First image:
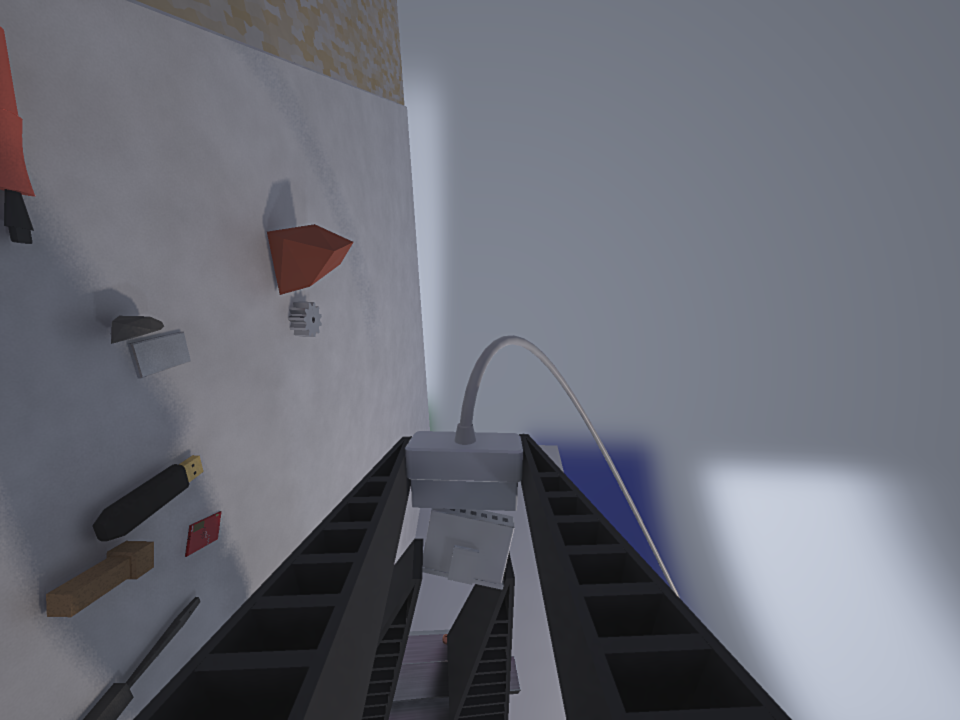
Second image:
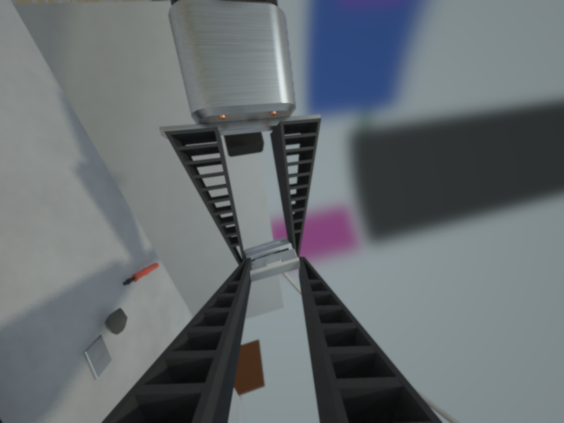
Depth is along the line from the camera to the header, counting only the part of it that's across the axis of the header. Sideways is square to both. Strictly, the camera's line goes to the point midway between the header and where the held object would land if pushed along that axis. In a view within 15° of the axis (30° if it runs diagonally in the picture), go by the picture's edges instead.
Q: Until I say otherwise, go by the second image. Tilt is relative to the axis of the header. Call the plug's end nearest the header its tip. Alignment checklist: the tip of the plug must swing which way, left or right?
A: left
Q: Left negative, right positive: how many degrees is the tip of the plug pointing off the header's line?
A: 10°
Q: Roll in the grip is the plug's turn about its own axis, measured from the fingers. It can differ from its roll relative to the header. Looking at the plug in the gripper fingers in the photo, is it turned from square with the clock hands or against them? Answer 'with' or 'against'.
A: against
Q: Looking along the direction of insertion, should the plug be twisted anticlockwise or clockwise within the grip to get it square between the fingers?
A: clockwise
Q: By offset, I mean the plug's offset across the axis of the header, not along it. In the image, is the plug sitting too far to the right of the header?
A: Yes
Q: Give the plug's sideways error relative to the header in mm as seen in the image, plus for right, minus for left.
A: +3.2 mm
